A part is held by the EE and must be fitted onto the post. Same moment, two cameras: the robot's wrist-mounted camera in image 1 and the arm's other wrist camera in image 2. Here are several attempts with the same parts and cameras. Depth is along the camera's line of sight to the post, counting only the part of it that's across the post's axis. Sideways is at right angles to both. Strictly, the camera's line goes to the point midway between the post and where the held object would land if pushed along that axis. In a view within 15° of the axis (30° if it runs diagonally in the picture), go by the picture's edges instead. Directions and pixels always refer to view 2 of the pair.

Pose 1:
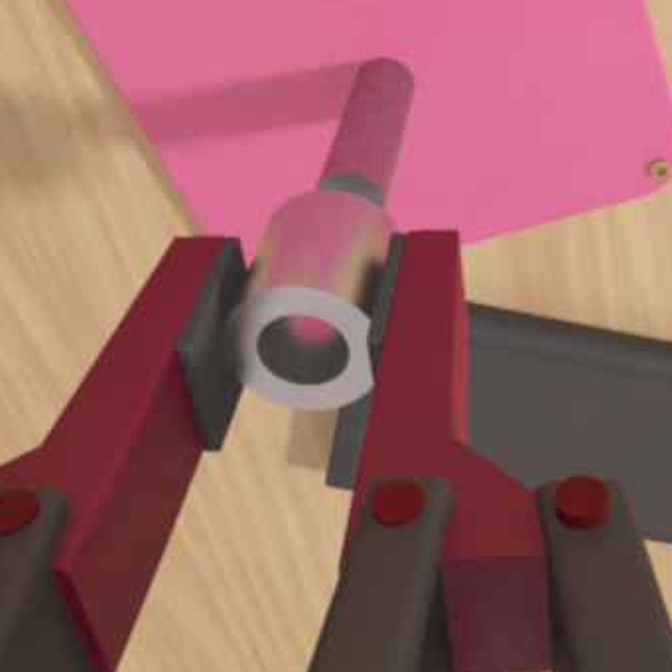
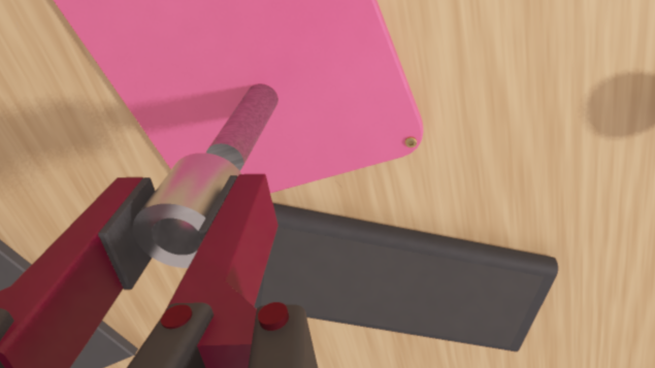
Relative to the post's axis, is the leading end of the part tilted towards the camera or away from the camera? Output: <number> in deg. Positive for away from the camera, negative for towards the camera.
0
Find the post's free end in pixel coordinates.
(224, 159)
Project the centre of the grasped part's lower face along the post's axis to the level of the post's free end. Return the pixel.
(224, 159)

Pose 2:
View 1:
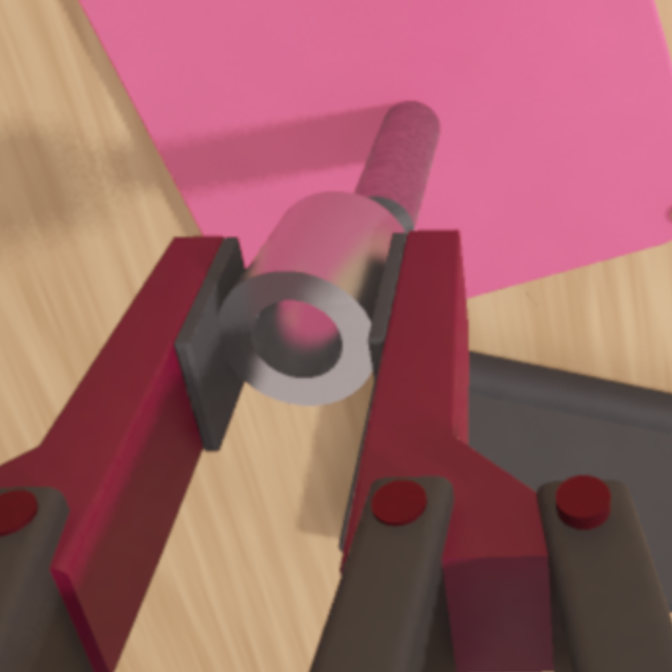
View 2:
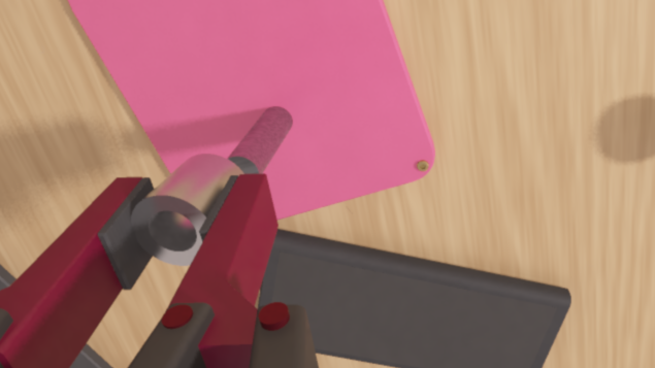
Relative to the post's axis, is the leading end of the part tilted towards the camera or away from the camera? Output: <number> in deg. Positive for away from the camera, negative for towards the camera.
-3
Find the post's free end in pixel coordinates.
(240, 173)
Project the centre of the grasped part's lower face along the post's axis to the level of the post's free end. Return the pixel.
(228, 167)

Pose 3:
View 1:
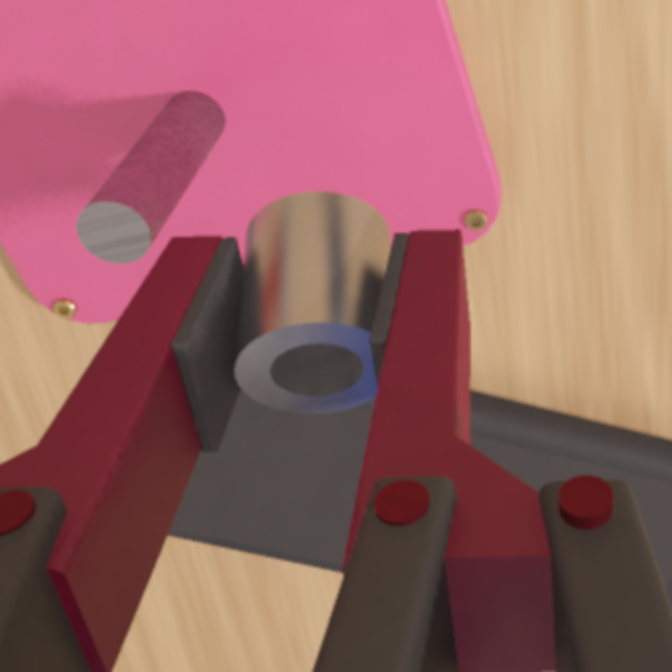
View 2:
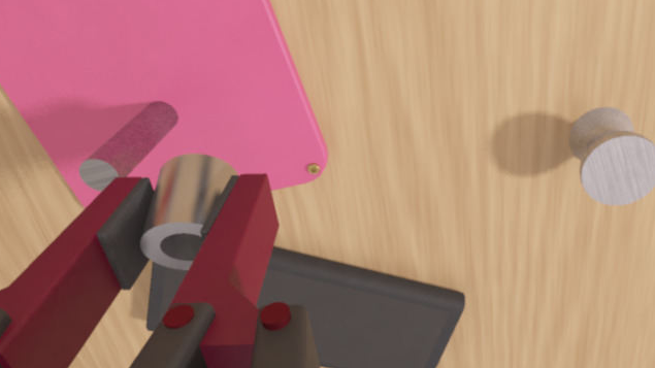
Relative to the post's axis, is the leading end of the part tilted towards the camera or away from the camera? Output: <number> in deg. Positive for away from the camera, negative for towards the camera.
-7
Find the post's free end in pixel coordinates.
(99, 175)
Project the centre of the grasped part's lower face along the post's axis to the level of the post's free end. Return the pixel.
(211, 163)

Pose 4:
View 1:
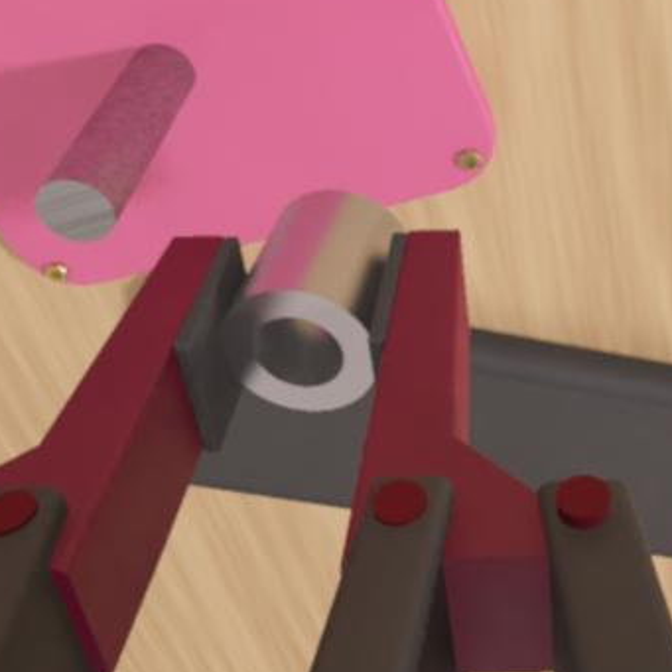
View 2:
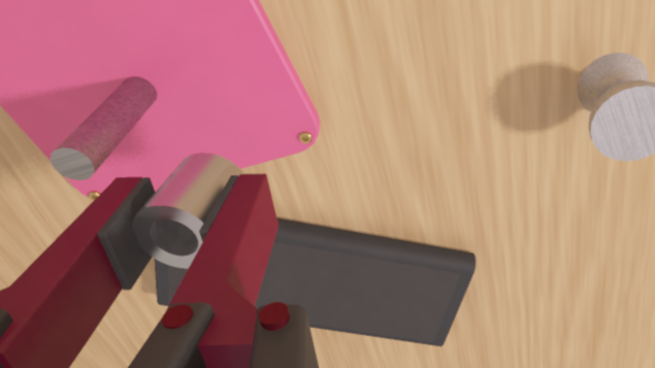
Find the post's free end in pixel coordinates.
(72, 164)
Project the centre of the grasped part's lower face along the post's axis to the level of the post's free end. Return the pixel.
(216, 178)

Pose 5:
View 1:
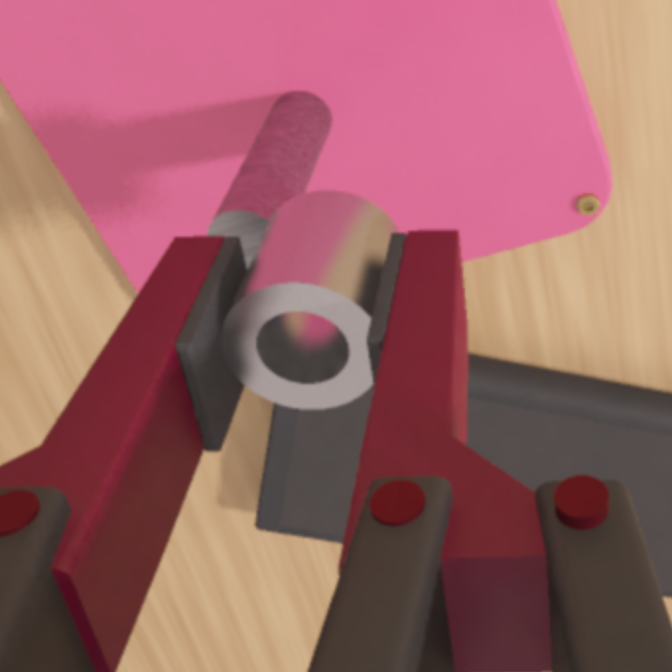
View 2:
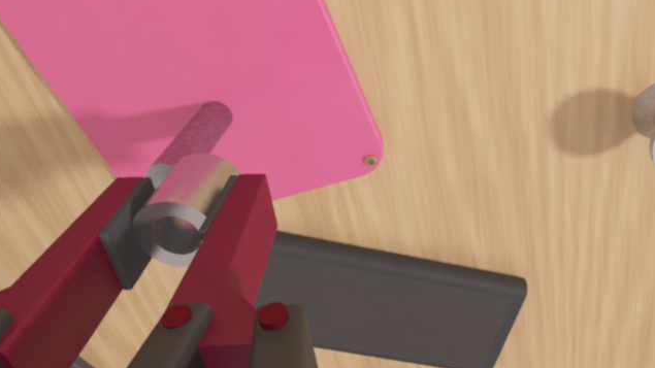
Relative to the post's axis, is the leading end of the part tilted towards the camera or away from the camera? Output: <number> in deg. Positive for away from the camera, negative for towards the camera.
0
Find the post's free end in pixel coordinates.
(165, 180)
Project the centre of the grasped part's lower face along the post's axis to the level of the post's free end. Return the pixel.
(216, 174)
